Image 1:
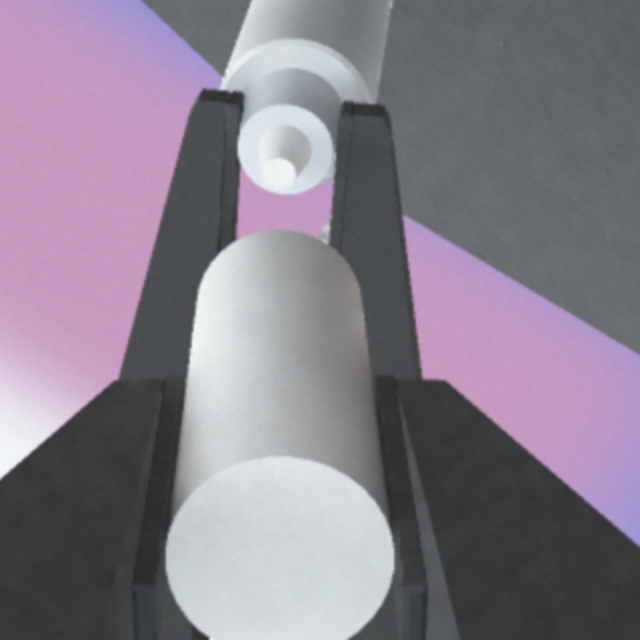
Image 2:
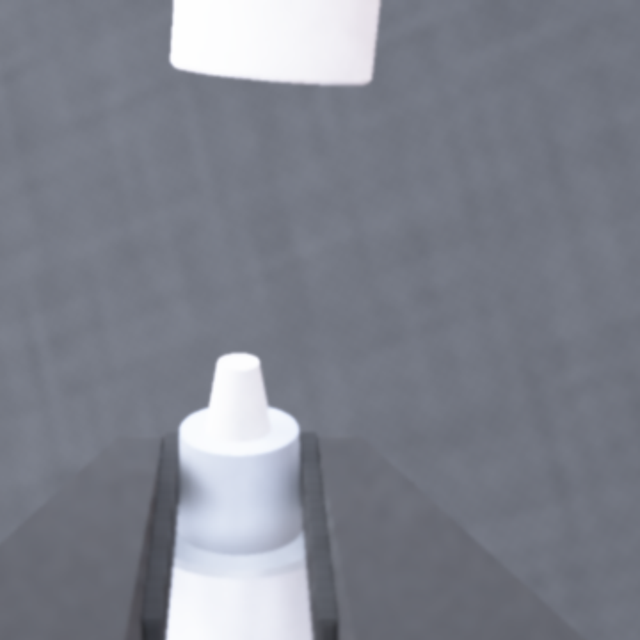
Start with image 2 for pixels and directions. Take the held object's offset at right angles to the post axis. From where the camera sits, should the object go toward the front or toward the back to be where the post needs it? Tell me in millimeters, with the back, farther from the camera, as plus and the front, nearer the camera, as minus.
+2.6 mm
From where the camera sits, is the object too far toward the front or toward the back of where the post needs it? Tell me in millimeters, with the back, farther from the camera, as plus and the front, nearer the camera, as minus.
-2.6 mm
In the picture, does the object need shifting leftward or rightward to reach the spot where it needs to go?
It needs shifting leftward.
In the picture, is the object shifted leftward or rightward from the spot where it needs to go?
It's shifted rightward.
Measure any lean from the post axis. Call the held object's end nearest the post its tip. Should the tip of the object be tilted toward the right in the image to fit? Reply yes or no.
yes
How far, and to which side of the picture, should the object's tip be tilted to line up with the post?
5° to the right
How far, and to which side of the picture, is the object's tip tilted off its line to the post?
5° to the left
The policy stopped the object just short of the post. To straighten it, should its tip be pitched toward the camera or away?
Its tip should be pitched away from the camera.
